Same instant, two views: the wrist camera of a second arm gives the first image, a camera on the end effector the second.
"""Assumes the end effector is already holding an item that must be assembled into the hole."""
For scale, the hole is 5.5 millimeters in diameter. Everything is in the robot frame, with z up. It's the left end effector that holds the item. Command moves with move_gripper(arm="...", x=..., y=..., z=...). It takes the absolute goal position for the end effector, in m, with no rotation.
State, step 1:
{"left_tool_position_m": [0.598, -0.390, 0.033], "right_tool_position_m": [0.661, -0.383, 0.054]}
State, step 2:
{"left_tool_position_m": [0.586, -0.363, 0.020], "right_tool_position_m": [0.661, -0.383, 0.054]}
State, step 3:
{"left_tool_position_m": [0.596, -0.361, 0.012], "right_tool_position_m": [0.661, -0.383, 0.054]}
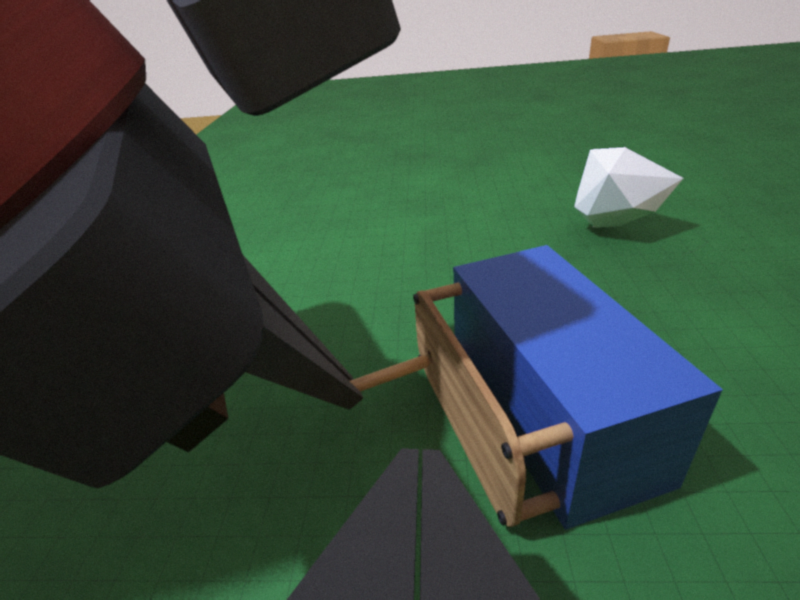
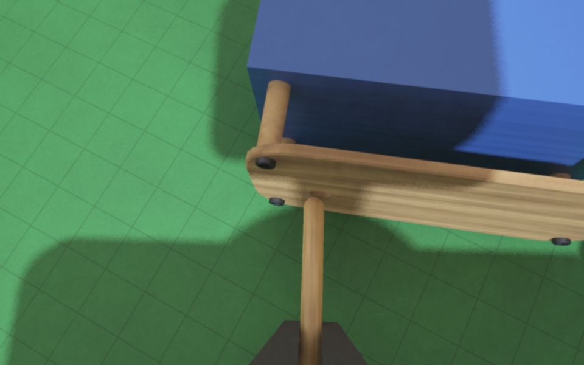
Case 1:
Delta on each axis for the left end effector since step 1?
[-0.002, 0.029, -0.021]
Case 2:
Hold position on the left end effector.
move_gripper(arm="left", x=0.596, y=-0.361, z=0.012)
